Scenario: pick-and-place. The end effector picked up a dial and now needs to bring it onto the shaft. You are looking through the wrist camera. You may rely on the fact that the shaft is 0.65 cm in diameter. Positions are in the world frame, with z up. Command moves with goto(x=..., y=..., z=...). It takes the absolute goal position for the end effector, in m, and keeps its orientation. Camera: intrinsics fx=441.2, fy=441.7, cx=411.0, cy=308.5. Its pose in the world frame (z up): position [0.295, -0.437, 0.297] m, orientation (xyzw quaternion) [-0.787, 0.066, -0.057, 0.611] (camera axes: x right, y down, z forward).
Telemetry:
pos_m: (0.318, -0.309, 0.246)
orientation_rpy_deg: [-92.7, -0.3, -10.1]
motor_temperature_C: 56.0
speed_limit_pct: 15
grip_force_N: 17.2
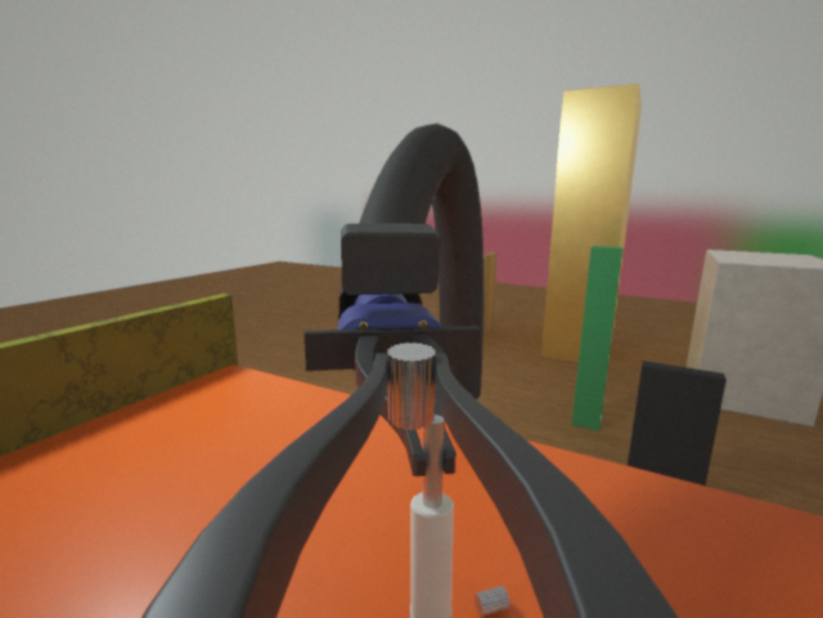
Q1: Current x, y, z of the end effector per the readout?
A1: (0.318, -0.309, 0.246)
